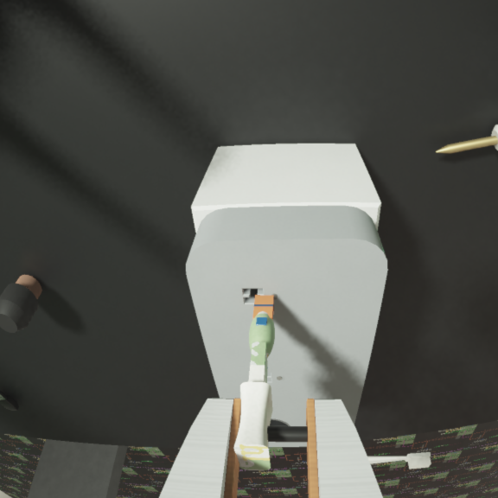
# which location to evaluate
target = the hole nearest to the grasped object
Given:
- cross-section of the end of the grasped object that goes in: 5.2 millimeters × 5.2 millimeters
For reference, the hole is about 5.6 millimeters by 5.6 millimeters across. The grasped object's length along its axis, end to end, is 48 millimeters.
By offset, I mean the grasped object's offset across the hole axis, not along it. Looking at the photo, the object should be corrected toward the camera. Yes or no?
Yes
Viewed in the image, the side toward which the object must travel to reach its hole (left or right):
Left
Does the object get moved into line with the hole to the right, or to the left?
left
